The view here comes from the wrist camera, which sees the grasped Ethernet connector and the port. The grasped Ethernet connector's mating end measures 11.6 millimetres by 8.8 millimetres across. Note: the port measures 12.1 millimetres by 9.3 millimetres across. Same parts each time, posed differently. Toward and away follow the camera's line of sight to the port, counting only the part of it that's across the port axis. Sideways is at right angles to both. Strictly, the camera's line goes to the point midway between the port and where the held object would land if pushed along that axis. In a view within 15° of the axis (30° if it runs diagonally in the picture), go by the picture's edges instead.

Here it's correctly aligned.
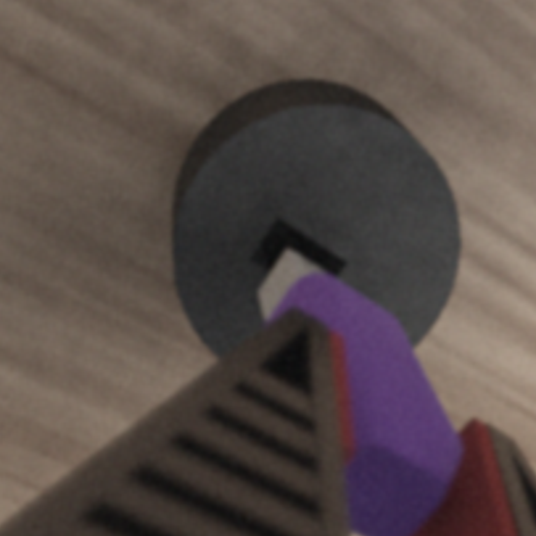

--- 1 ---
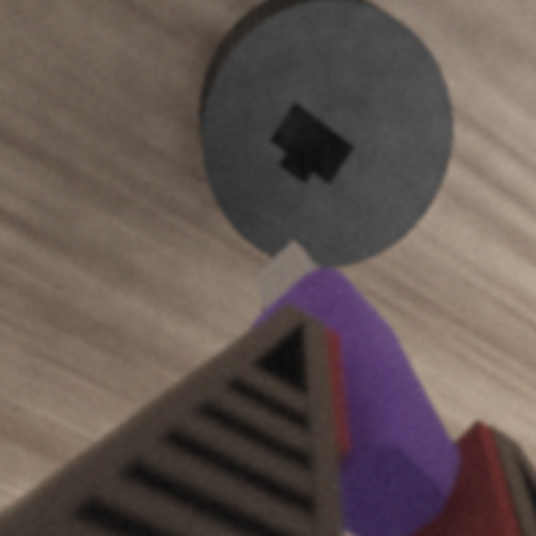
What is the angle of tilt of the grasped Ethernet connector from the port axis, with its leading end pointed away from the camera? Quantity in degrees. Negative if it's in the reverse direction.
-1
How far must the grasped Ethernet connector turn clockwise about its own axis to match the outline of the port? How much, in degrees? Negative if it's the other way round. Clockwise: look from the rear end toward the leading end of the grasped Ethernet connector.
-13
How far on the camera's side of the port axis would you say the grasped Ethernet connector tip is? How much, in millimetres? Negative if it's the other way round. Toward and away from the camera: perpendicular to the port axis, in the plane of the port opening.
-5.1
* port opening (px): [312, 144]

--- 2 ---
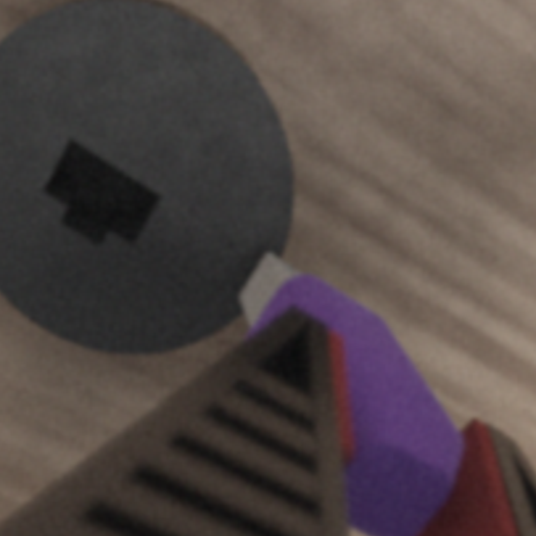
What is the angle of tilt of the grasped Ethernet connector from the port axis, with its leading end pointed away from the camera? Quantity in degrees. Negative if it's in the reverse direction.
-3
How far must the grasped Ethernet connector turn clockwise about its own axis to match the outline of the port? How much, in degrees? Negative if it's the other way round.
0
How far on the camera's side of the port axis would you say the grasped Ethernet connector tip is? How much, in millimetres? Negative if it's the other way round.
-13.0
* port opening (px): [102, 193]

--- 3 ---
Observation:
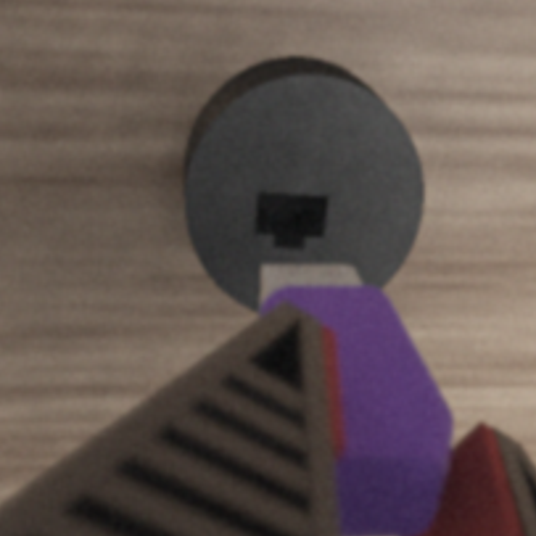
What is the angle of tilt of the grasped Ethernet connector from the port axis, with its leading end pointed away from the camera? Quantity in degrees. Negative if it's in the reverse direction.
-1
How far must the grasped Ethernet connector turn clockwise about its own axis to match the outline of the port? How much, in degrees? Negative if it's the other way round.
2
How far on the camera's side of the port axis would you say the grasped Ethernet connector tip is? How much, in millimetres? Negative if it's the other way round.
4.1
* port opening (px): [291, 215]

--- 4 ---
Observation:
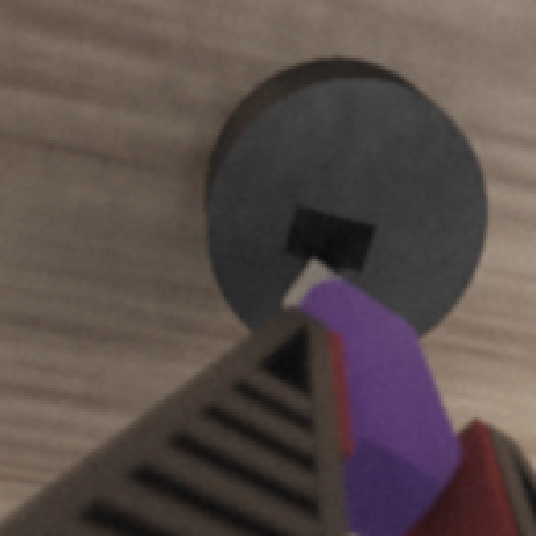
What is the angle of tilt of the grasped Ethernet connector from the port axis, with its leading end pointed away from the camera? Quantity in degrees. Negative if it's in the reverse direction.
3
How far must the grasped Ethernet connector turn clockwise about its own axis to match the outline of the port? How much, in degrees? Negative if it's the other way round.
-19
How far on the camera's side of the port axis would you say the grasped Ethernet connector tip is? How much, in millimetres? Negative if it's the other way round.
-2.3
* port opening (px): [330, 239]

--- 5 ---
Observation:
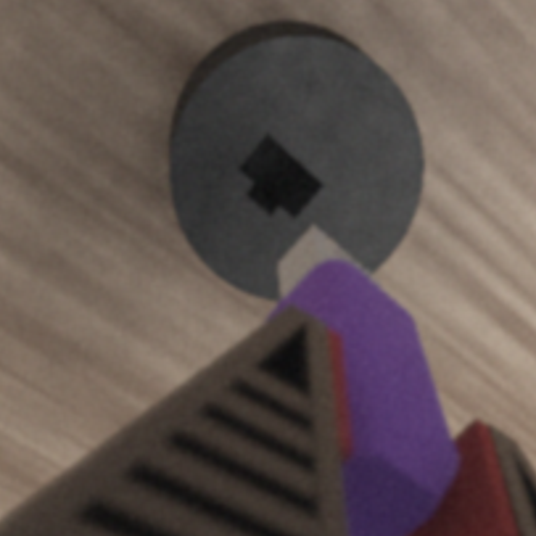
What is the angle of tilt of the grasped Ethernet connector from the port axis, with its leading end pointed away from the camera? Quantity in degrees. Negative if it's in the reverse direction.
-3
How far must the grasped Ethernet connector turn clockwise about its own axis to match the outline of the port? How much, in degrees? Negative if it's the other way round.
1
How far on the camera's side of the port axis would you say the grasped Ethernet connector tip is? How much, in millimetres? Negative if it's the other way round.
-3.1
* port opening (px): [281, 177]

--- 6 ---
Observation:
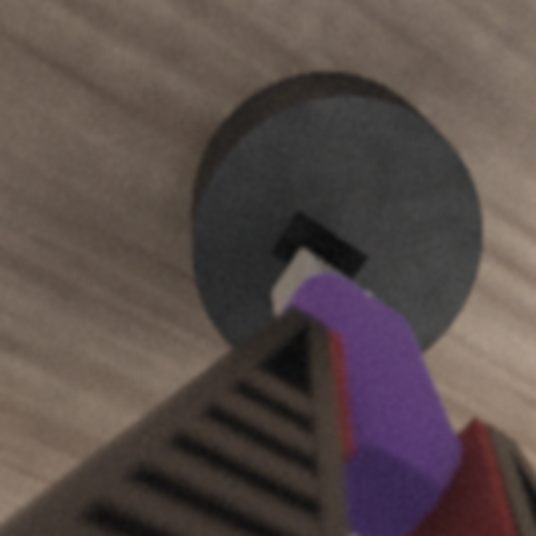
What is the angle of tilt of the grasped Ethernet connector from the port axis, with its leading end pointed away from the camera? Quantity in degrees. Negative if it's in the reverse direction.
1
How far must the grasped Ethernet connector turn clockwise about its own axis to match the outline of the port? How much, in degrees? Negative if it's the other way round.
0
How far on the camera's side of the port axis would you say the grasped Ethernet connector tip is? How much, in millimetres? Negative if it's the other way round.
-0.9
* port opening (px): [319, 255]
